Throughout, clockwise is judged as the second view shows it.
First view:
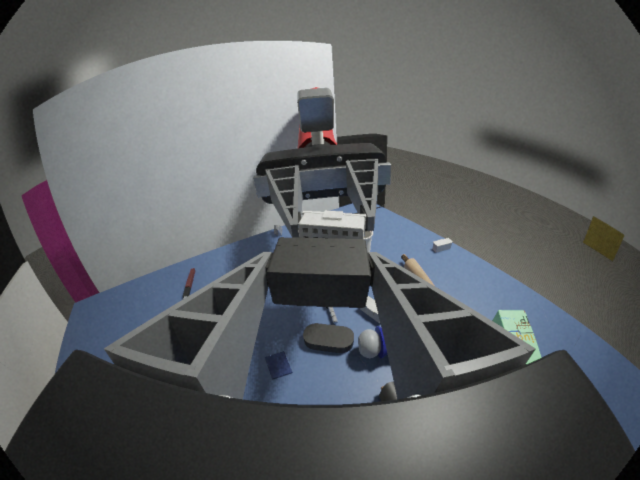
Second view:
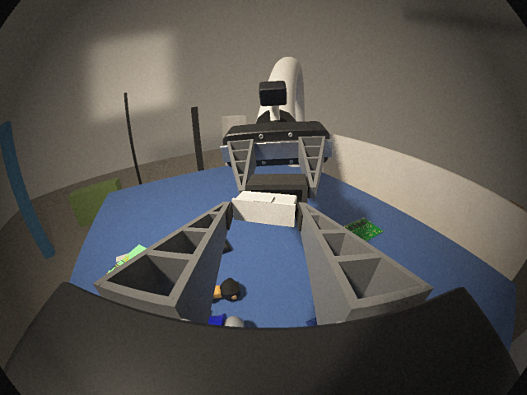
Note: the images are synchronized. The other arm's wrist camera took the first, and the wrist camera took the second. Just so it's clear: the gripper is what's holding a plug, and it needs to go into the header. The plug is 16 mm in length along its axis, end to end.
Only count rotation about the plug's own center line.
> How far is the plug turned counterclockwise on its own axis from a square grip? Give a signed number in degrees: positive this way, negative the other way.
2

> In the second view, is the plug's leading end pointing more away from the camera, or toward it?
Away

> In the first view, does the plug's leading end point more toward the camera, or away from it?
Toward

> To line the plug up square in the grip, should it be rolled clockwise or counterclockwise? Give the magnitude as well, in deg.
2° clockwise
